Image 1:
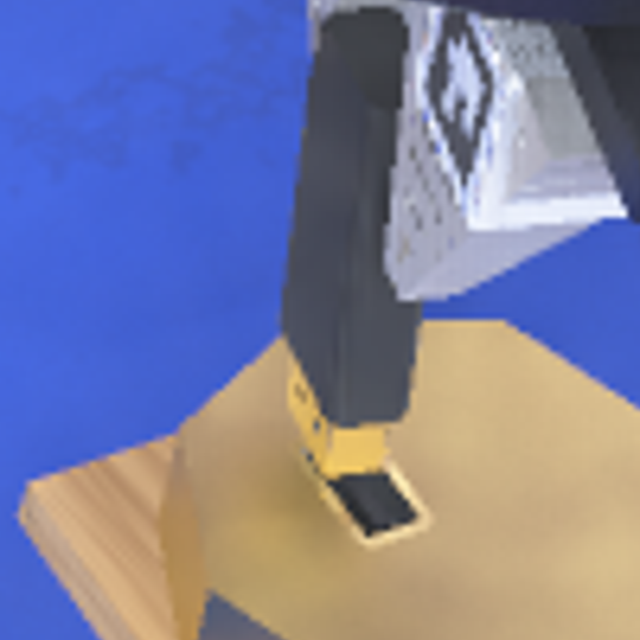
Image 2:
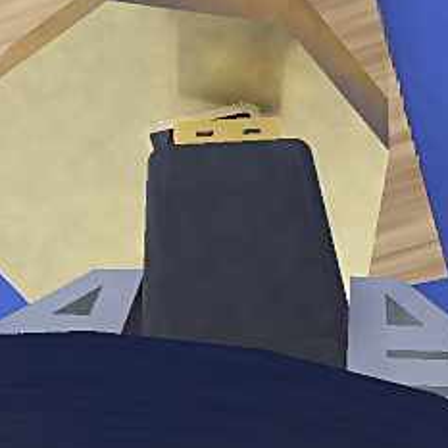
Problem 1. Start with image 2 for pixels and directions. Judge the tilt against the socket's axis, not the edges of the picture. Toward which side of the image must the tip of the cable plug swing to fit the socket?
Right

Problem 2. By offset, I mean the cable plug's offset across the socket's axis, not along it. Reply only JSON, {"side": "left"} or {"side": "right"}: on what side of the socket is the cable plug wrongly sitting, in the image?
{"side": "right"}

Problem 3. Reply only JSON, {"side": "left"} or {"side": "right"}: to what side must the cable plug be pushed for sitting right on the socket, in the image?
{"side": "left"}

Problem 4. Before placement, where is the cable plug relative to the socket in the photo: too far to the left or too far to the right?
It's too far to the right.

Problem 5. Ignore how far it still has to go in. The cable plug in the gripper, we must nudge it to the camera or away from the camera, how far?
Away from the camera, 3.4 mm.

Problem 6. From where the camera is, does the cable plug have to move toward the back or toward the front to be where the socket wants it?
back

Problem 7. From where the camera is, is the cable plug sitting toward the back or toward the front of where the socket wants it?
front

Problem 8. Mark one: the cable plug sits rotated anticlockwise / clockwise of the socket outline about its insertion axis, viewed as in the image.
clockwise

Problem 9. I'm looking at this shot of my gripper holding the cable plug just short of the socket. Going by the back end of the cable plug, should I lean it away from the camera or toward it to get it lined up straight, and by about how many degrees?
Away from the camera, 4.4°

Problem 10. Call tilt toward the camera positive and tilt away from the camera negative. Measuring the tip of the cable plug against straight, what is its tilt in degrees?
-4.4°
